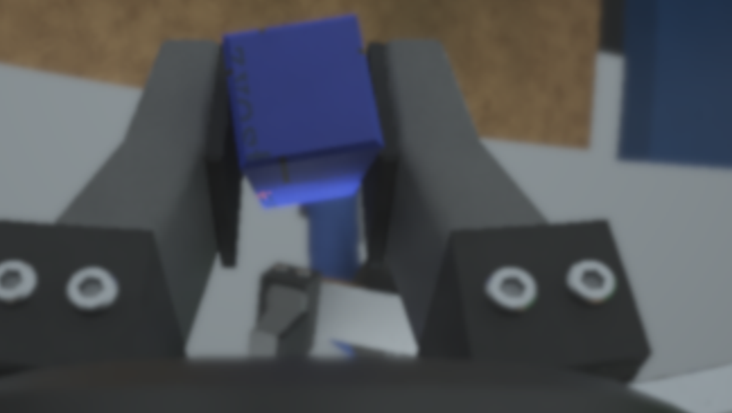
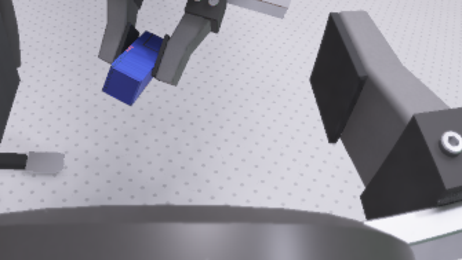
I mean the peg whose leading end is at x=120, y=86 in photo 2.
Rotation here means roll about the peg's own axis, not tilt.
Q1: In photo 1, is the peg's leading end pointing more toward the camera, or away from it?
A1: Away
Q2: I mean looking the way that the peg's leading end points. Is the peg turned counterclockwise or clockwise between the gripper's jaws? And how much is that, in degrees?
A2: 9° counterclockwise
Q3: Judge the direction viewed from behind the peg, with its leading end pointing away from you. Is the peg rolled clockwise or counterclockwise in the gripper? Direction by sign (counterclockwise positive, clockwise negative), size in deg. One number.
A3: 9
